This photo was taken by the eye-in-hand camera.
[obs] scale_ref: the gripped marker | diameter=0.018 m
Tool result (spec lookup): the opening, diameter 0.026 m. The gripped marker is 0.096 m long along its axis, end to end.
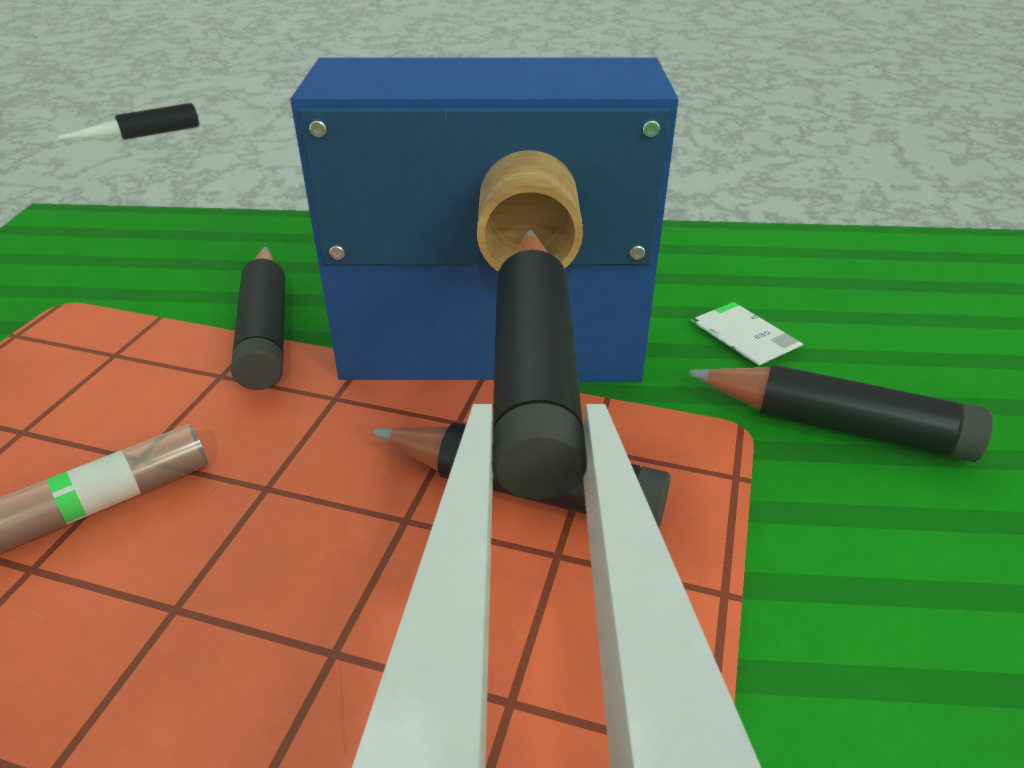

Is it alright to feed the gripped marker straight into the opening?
Yes. It's lined up and straight, so push it straight in.

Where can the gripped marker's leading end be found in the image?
(530, 233)

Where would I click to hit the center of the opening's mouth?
(529, 234)

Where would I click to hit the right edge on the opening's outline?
(574, 232)

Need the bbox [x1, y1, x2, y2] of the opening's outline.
[485, 192, 574, 273]

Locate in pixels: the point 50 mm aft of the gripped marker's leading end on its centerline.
(534, 332)

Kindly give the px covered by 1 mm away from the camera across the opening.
3.1

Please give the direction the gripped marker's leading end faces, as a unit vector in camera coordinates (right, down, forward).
[0.00, -0.62, 0.79]

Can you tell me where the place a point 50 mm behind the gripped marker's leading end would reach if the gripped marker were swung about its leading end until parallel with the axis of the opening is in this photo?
(534, 331)
